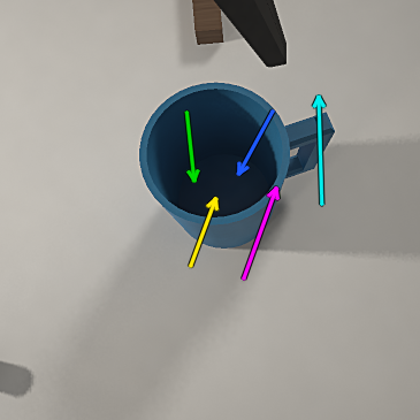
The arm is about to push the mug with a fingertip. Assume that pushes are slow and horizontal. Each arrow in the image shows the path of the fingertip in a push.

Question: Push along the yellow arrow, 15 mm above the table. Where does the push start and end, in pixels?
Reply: From (190, 265) to (215, 198)

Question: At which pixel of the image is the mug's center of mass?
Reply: (230, 179)

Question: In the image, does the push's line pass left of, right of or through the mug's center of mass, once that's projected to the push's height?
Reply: Left of it

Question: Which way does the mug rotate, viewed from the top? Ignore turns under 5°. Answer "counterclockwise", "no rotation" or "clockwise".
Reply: clockwise
